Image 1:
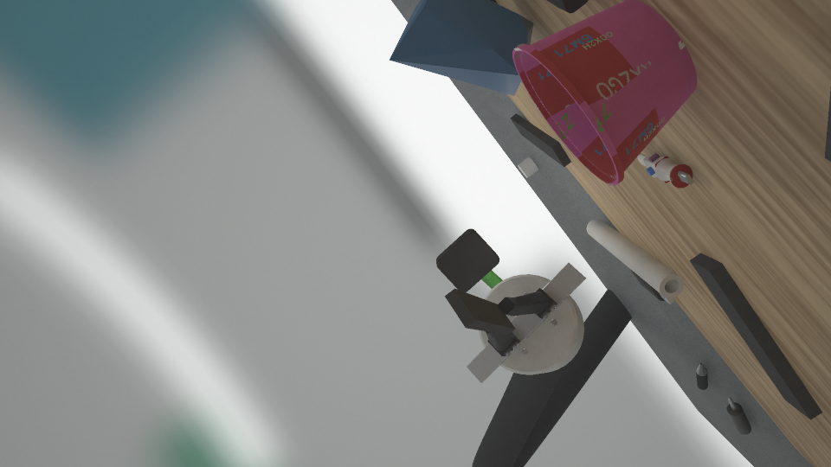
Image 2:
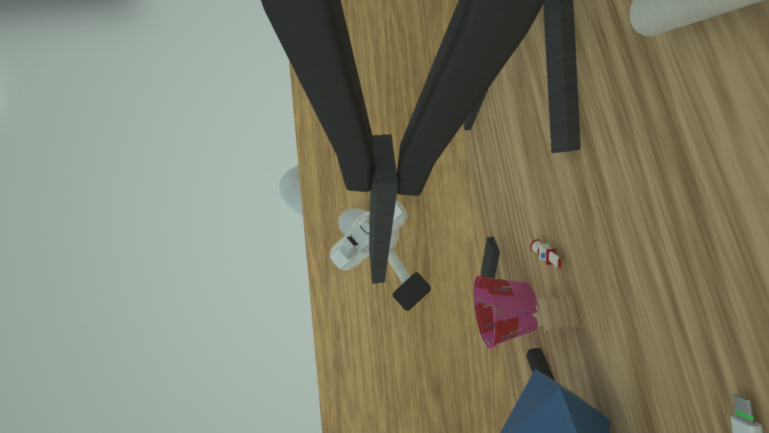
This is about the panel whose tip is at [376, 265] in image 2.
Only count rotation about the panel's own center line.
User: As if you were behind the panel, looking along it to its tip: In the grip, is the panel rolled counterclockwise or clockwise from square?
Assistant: Counterclockwise

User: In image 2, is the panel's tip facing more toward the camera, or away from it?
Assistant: Away
